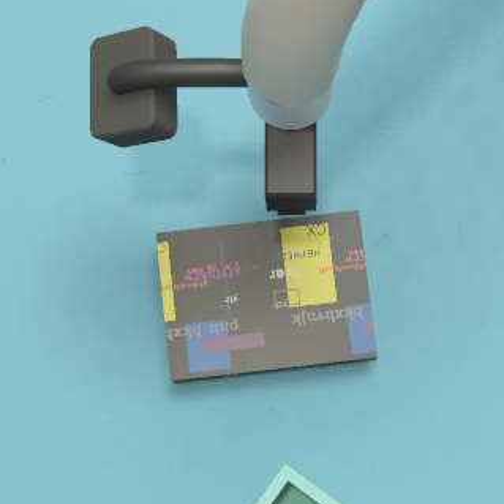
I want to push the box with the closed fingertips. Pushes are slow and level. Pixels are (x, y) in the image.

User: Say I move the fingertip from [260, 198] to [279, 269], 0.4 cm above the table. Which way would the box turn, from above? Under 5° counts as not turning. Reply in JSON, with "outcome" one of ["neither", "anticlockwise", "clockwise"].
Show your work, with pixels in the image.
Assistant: In the image, it goes mostly down.
The center of mass is at [266, 296].
The push's line passes right of the center of mass.
Pushing down, right of the center of mass, turns it clockwise.
Answer: {"outcome": "clockwise"}
